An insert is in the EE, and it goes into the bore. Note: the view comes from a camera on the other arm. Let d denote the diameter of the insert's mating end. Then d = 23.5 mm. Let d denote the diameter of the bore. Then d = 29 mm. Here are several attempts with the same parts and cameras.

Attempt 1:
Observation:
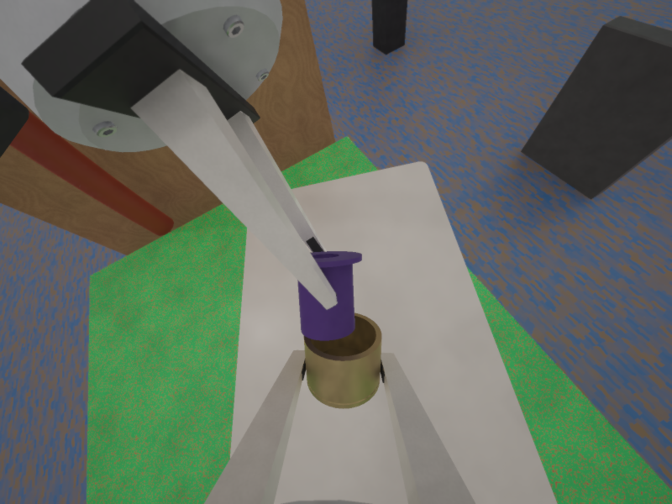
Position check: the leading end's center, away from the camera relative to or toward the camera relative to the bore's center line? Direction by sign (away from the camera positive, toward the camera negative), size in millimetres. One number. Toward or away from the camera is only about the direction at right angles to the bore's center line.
0.8
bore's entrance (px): (342, 332)

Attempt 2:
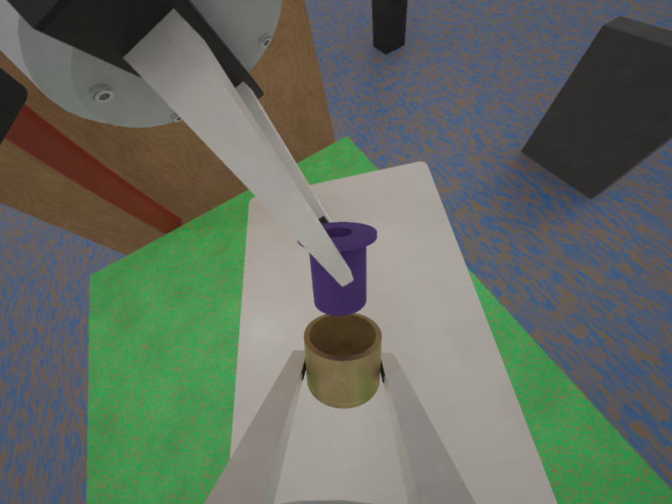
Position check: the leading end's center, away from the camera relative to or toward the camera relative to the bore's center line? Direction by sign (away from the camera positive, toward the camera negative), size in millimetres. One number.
6.8
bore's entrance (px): (342, 332)

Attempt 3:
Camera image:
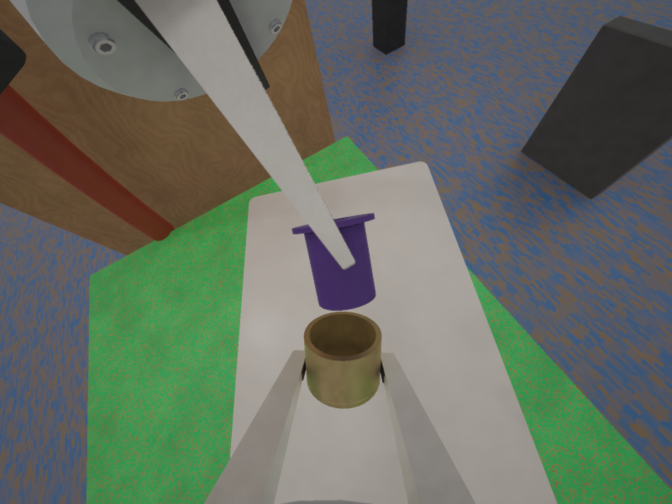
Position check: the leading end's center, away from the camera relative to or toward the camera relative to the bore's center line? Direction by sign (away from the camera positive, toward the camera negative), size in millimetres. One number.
-2.0
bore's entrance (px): (342, 332)

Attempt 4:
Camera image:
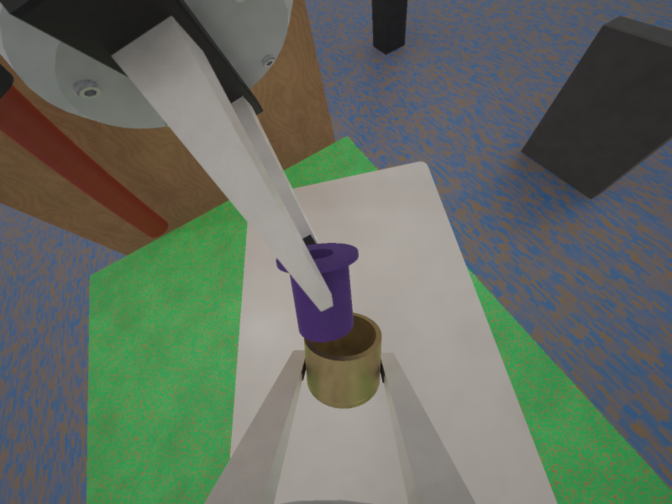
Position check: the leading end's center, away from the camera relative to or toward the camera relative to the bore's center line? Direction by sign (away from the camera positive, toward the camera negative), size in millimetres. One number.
-0.8
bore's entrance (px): (342, 332)

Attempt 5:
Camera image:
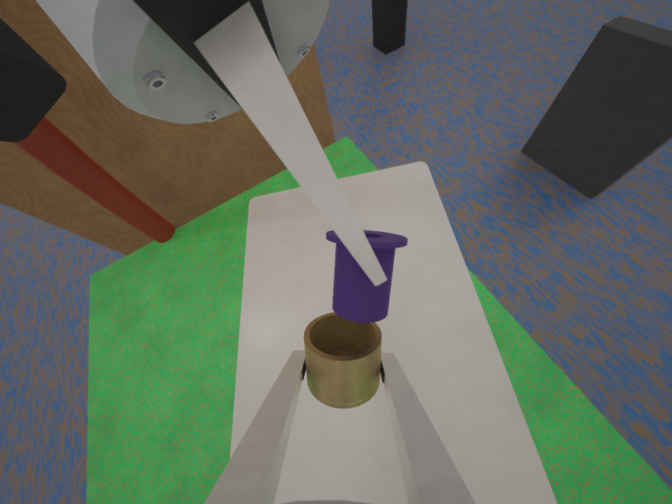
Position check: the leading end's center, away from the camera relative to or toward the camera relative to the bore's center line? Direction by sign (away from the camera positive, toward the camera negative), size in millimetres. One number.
0.9
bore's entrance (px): (342, 332)
